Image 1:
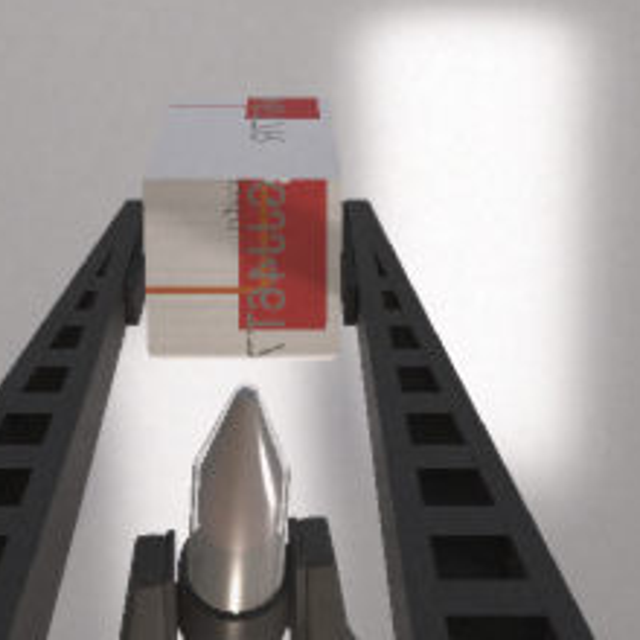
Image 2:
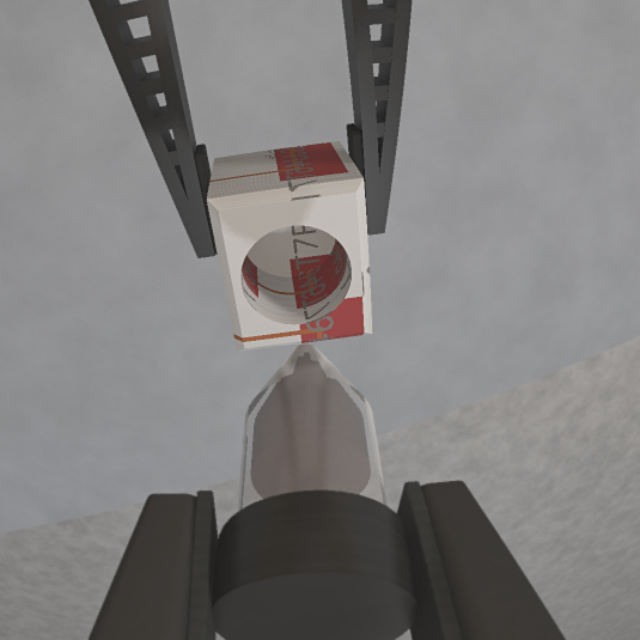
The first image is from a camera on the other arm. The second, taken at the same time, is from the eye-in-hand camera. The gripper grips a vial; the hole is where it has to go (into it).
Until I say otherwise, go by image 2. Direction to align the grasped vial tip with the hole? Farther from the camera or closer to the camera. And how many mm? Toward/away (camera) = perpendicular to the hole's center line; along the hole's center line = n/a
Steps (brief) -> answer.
Image 2: leading end at [305, 355], hole at [296, 277]
Image 1: leading end at [246, 391], hole at [248, 299]
Let g be the gap along the axis, d the offset away from image 2's camera, and s the offset to the right in image 2
s ≈ -0.8 mm
In image 2 it looks 15.0 mm out along the axis: 0.47 g + 0.88 d + 0.01 s = 15.0
In image 1 it looks 17.8 mm out along the axis: 0.84 g - 0.54 d + 0.05 s = 17.8
Solving: g = 24.0 mm, d = 4.3 mm
=> closer, 4.3 mm

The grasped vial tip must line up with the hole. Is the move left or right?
right

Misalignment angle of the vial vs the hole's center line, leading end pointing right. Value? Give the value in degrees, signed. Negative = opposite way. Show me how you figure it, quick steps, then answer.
Leading end at [305, 355]
50 mm back along its center line: [313, 591]
If it were straight, that would be at [338, 584]
The difference has a component of 25.6 px left
At about 7.92 px/mm, that's 25.6 / 7.92 = 3.2 mm
Its tail end leans asin(3.2 / 50) = 4° that way, so its leading end points right
=> 4
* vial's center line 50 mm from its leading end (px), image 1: [234, 590]
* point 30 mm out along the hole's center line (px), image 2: [310, 355]
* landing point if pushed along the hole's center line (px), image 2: [295, 294]
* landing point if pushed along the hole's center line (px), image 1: [245, 287]
